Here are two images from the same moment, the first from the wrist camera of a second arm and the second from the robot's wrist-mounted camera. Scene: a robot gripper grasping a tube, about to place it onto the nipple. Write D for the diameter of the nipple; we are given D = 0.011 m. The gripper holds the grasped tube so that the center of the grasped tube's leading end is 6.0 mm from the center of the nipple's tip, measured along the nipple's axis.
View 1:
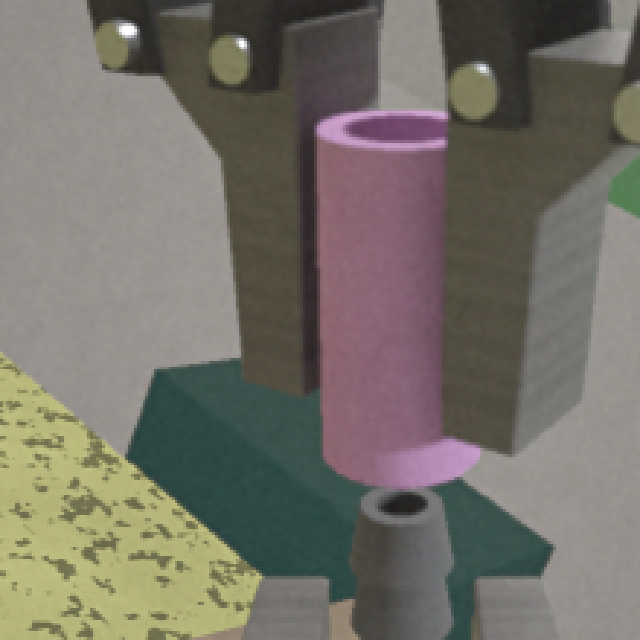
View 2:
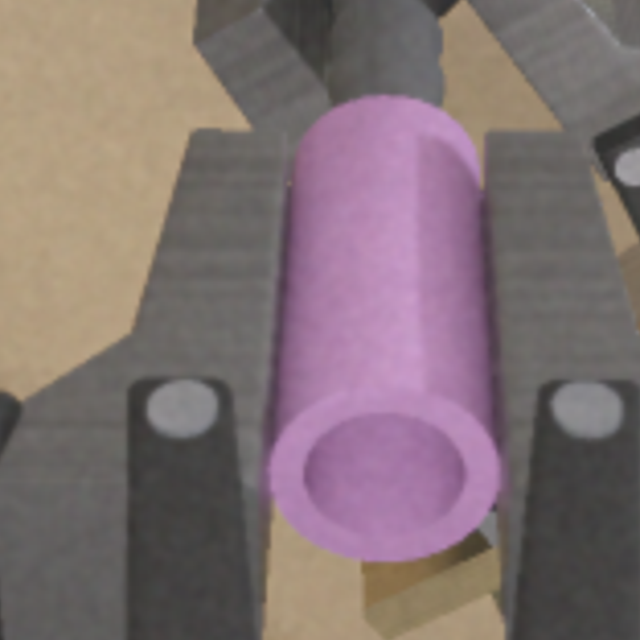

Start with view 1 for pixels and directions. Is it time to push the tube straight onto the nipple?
Yes. It's lined up and straight, so guide it straight on.
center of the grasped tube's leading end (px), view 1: (401, 451)
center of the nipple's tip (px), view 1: (401, 503)
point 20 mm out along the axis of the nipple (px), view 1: (401, 325)
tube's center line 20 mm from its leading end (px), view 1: (401, 268)
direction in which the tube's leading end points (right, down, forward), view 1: [0.00, 0.95, 0.31]
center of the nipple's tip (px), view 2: (386, 130)
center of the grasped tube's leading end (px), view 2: (386, 172)
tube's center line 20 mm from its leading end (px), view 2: (385, 334)
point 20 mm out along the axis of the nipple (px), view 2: (385, 282)
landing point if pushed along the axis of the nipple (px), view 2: (386, 130)
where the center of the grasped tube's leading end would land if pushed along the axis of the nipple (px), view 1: (401, 503)
